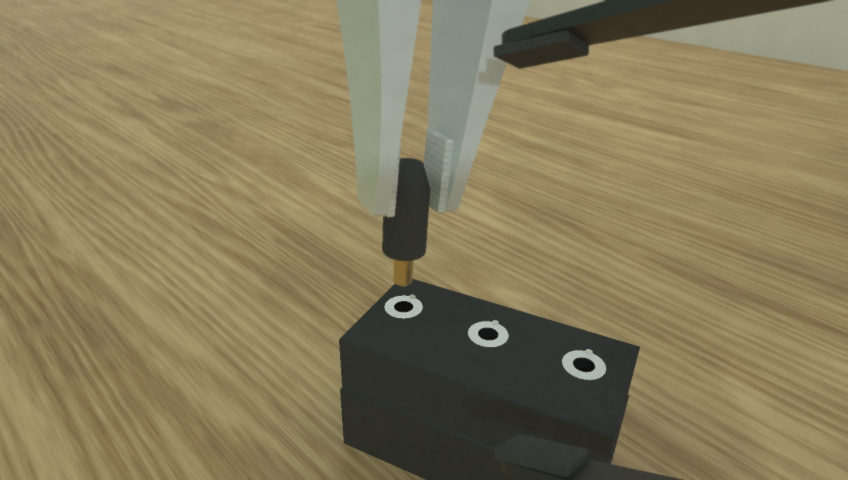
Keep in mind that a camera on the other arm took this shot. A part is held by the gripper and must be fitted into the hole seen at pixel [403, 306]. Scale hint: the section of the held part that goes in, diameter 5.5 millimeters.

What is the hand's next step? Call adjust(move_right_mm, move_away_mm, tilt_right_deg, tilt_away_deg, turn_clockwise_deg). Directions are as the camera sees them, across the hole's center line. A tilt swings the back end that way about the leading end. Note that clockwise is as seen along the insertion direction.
adjust(0.4, 13.1, -2, 0, 0)

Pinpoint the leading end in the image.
(402, 282)

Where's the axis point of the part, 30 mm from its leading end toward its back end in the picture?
(407, 187)

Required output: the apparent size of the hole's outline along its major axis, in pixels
19 px

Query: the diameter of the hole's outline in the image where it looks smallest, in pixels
12 px

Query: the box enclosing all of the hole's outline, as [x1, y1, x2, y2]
[393, 301, 413, 312]

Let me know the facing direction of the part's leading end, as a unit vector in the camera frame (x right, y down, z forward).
[-0.06, 0.87, 0.49]

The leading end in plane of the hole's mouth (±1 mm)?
no

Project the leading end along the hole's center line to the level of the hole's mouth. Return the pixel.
(402, 332)
